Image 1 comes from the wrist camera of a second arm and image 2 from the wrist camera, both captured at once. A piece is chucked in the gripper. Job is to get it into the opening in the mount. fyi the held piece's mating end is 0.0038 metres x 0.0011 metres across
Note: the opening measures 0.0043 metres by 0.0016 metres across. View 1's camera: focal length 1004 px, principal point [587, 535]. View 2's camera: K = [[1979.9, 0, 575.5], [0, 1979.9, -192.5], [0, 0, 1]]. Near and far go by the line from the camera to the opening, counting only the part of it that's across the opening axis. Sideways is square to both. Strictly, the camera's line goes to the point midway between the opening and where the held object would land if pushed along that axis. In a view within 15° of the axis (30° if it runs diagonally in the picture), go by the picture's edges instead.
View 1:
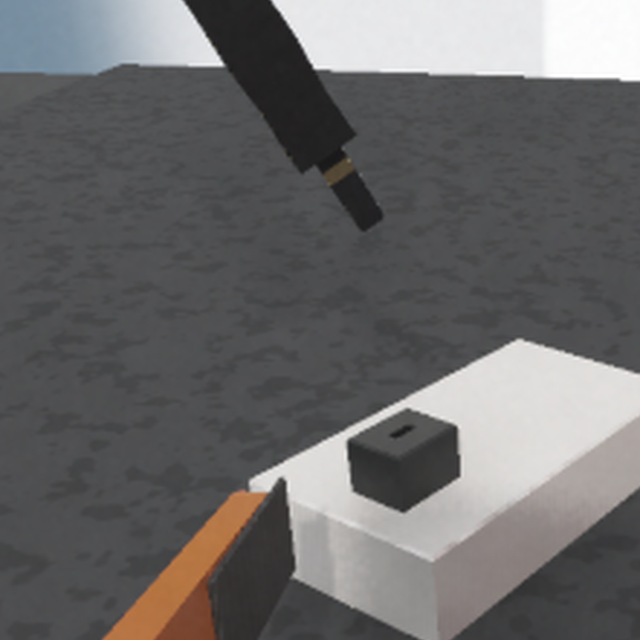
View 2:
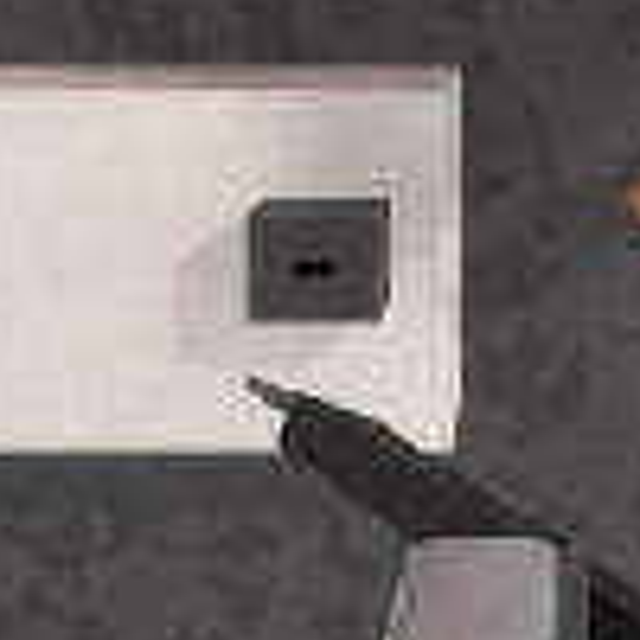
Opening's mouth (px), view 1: [402, 430]
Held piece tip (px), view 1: [372, 223]
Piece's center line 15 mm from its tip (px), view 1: [312, 131]
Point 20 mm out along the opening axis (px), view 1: [390, 298]
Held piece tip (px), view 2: [262, 386]
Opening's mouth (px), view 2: [312, 270]
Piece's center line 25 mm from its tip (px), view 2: [405, 484]
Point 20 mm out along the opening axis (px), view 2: [281, 327]
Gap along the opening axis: 29.6 mm
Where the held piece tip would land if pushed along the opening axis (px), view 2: [311, 293]
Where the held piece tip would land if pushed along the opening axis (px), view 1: [392, 426]
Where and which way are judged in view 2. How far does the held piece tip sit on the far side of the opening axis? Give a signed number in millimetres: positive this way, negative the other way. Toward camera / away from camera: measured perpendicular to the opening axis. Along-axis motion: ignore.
1.9
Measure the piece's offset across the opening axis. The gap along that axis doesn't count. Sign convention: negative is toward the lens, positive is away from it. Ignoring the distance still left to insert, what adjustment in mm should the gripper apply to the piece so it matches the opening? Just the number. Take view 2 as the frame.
-1.9
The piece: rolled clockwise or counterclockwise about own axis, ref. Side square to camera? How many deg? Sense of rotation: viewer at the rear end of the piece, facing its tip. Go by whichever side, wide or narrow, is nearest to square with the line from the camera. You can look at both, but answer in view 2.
Unclear from this view: somewhere between 7.0 degrees clockwise and 31.0 degrees counterclockwise. I'd look again from closer, or from another side.
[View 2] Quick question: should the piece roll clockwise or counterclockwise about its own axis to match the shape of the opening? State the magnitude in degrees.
Unclear from this view: probably between 13.0 degrees counterclockwise and 51.0 degrees counterclockwise. I'd look again from closer, or from another side.
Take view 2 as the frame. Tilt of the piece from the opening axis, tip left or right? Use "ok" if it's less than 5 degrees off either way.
Left
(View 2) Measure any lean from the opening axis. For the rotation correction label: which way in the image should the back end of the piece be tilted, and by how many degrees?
Left, 28.9°
